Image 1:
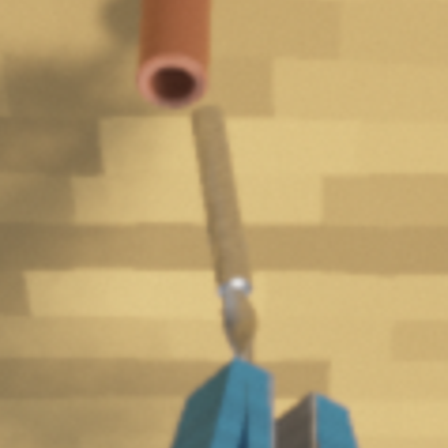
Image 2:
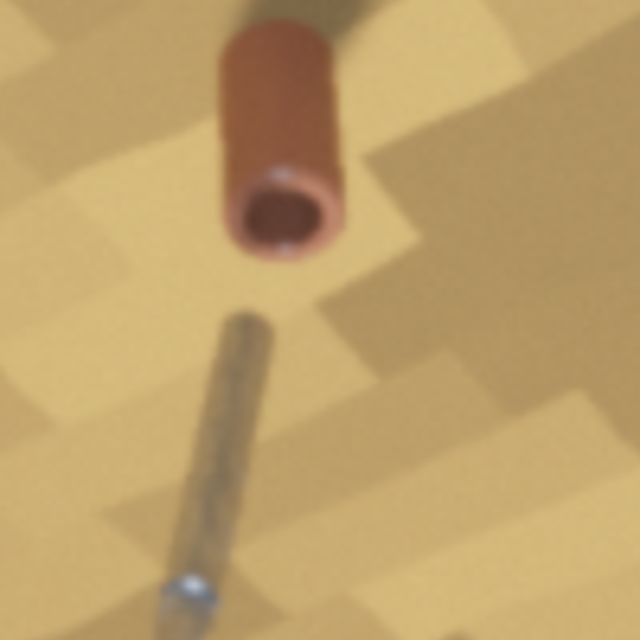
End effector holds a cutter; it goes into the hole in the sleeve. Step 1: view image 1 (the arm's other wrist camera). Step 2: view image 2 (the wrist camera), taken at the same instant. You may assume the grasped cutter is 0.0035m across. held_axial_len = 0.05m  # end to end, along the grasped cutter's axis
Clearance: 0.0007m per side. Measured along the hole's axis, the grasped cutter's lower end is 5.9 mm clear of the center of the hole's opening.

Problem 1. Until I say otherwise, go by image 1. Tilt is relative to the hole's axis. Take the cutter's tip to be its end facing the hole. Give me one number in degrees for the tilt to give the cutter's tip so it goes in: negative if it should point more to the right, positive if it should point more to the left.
-8.7°

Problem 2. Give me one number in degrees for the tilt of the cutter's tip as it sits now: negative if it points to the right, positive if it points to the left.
+8.7°

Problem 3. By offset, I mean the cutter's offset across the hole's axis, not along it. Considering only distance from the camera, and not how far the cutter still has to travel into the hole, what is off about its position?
It is too close to the camera

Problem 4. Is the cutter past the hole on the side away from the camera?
No

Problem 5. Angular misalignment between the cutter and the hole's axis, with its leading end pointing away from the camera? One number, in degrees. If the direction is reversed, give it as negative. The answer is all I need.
-5.6

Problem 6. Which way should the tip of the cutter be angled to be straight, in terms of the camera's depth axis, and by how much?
Away from the camera, 5.6°

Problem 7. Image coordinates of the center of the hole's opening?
(172, 84)

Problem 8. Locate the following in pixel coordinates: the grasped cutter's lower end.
(206, 113)

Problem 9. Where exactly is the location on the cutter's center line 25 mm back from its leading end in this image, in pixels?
(239, 314)

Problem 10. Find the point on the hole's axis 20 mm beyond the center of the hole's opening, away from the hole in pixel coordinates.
(164, 223)

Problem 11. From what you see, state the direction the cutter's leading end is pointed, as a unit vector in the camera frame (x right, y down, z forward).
[-0.14, -0.83, 0.53]

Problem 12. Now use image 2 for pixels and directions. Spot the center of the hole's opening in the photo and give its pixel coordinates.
(284, 221)

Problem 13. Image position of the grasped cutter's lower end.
(249, 327)

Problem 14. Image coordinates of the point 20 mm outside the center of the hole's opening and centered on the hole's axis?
(297, 457)

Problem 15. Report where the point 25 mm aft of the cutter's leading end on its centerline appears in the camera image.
(181, 637)

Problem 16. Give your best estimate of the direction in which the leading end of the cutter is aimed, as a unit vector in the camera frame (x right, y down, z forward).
[0.18, -0.77, 0.62]

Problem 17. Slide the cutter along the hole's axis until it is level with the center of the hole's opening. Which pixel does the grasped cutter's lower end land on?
(246, 261)

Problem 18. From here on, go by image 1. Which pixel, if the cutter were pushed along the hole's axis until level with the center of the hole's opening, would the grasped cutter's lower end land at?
(208, 74)

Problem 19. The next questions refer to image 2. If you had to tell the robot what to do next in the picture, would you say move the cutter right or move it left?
I'd say move it right.

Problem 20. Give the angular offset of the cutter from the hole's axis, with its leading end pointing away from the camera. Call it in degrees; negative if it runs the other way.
0.8
